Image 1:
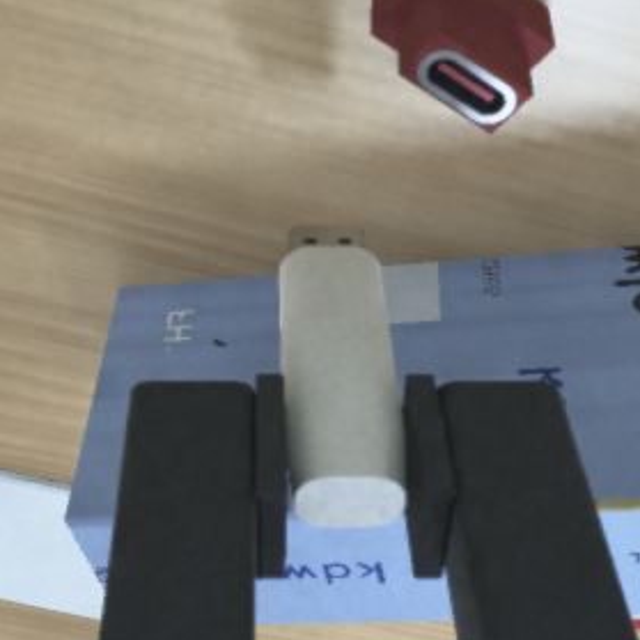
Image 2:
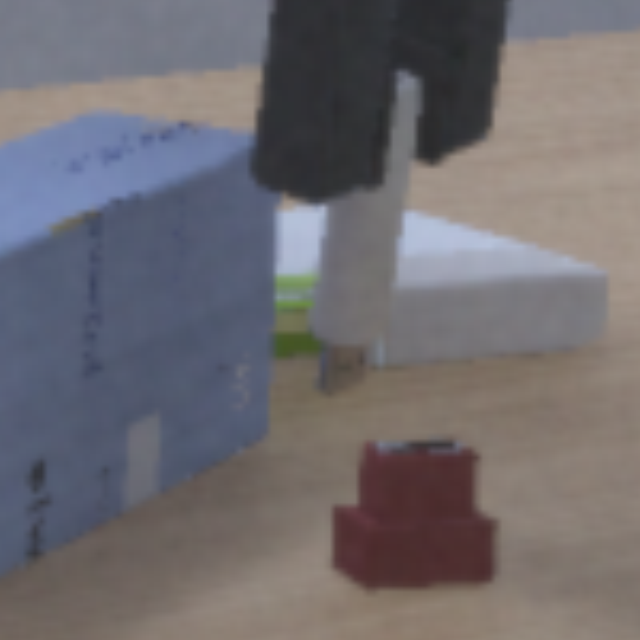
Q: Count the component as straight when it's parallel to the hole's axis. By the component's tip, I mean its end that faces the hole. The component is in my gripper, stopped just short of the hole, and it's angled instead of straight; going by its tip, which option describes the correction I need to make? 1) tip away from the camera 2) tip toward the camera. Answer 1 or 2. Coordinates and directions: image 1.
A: 2

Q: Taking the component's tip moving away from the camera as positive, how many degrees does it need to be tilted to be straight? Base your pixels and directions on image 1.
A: -7.8°

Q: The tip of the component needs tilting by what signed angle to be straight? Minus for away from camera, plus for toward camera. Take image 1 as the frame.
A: +7.8°

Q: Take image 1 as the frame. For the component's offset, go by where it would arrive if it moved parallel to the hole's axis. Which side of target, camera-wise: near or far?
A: Far.

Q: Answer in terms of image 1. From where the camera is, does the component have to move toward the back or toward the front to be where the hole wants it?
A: front

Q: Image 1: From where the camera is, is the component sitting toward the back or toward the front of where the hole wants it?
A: back

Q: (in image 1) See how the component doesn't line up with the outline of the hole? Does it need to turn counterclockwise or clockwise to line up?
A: clockwise

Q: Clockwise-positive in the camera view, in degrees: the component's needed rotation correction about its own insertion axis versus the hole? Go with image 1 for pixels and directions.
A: 34.0°

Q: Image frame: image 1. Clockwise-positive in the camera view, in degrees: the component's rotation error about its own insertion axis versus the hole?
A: -34.0°

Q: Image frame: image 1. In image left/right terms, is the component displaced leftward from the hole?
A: Yes

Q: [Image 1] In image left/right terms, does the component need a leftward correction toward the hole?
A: No

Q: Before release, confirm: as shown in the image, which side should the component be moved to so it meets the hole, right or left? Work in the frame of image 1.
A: Right

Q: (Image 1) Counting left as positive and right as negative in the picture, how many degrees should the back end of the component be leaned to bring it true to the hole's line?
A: 5.6°

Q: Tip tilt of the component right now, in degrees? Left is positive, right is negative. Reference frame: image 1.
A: +5.6°
